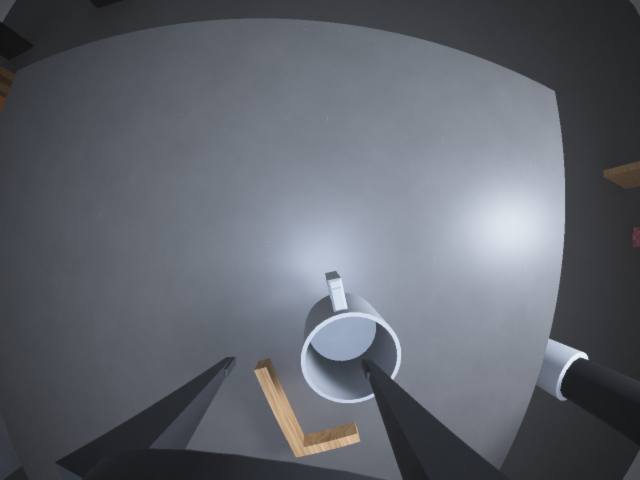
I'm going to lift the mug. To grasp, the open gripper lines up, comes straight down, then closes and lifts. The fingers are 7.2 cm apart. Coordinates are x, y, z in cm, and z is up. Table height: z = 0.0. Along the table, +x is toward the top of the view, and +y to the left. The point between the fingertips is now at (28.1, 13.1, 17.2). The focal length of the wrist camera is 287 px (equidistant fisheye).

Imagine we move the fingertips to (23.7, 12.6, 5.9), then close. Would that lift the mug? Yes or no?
Yes
